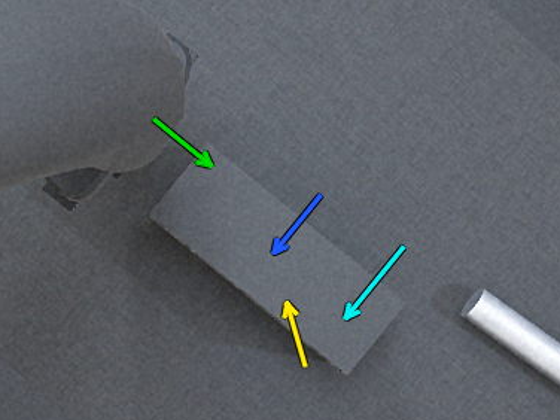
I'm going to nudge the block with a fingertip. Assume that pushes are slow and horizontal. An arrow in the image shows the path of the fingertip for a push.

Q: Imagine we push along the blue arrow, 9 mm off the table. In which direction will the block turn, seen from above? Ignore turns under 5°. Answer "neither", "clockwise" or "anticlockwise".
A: neither
